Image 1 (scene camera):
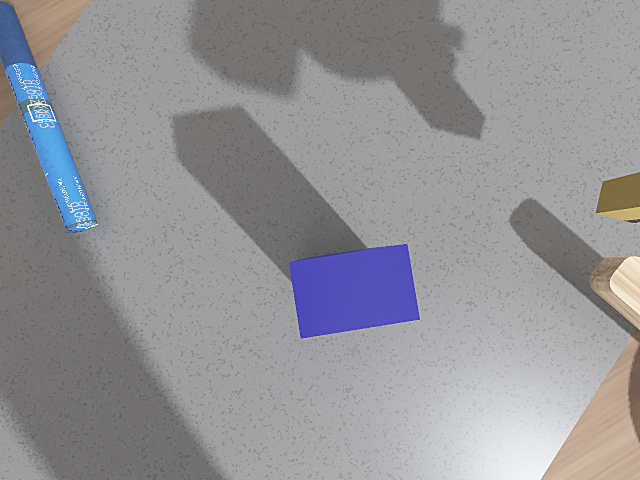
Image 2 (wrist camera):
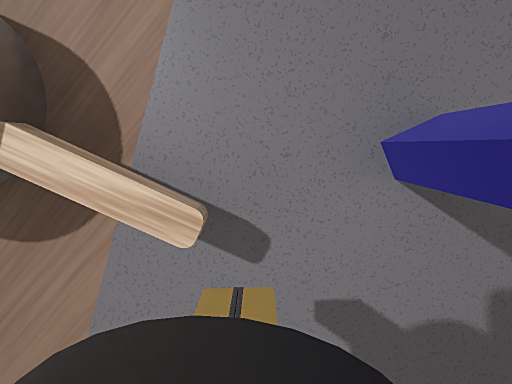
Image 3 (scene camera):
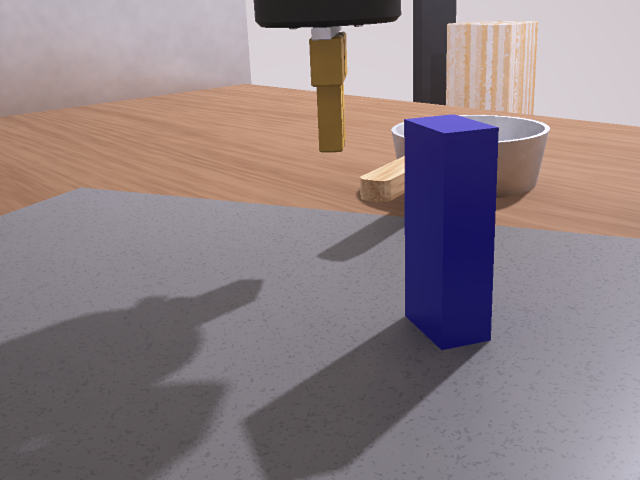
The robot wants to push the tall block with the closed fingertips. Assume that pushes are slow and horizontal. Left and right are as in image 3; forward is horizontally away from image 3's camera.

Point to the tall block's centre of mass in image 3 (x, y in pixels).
(447, 230)
